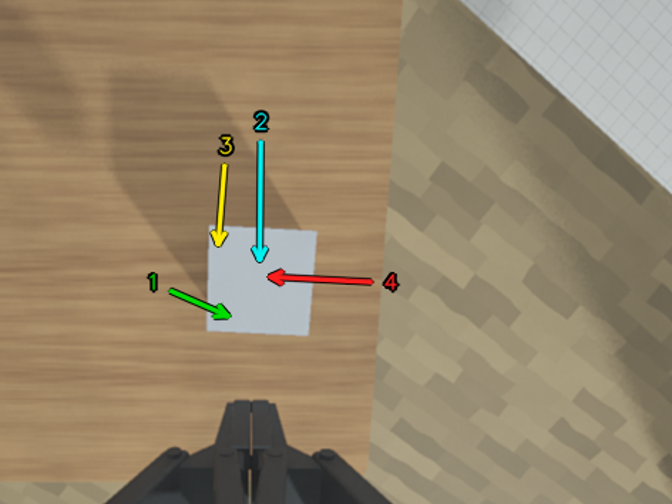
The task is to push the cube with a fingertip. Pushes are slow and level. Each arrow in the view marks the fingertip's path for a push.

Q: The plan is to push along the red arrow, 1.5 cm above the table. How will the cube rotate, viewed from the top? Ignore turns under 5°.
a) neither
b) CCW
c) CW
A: a

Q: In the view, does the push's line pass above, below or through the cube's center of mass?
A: Through it

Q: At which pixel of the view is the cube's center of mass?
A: (259, 277)

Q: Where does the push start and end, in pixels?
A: From (370, 281) to (270, 276)
